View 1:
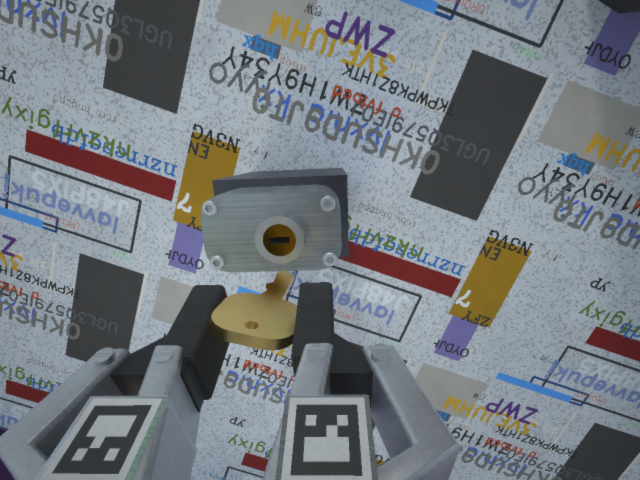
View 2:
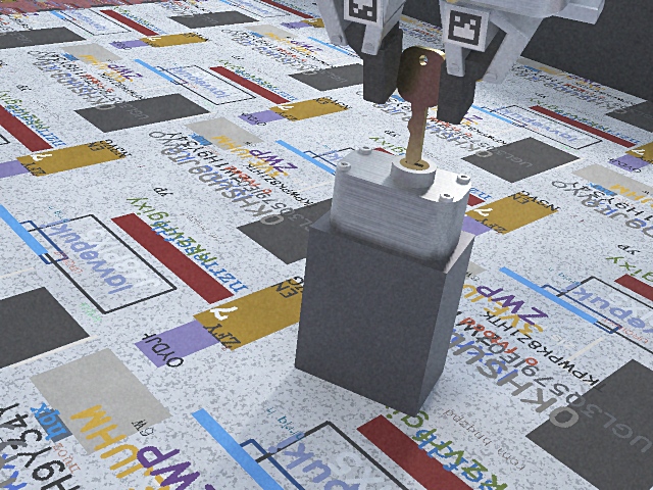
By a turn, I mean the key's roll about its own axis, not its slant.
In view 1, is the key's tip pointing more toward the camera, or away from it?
away
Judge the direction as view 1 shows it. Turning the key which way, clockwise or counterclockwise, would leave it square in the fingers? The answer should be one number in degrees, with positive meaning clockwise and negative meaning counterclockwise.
-13
